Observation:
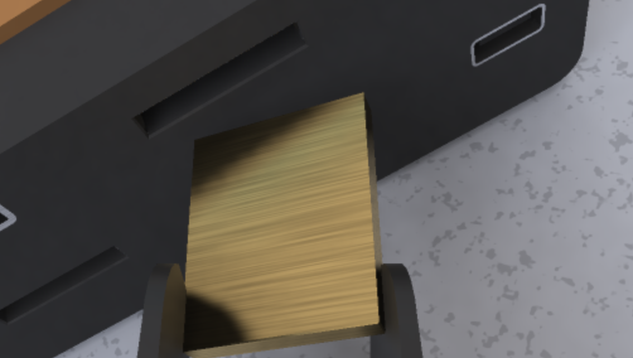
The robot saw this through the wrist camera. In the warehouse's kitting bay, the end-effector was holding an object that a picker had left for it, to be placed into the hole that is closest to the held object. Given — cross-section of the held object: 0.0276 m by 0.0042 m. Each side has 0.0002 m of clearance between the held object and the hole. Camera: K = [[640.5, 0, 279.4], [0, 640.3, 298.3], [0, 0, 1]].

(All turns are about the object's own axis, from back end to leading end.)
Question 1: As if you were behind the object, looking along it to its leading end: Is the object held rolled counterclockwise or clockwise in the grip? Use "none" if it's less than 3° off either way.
Counterclockwise
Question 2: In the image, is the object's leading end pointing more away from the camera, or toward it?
Away
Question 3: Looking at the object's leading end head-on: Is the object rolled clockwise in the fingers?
Yes
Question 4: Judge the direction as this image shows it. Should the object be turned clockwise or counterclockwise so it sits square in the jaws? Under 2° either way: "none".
Clockwise
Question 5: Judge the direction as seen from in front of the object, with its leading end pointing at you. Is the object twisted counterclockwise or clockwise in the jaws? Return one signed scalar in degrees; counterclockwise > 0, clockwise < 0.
-23
